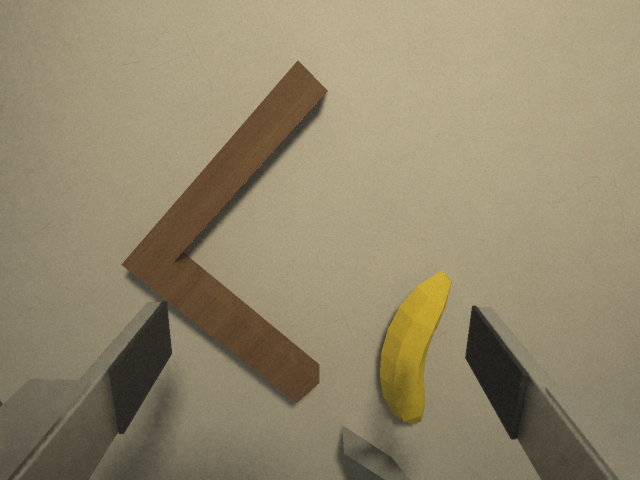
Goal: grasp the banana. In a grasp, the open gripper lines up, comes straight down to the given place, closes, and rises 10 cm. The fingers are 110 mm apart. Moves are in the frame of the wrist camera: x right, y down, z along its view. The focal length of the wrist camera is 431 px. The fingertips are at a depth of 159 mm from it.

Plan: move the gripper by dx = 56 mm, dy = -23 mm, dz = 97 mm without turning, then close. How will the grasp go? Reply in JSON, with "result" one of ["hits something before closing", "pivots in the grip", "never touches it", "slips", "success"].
{"result": "never touches it"}
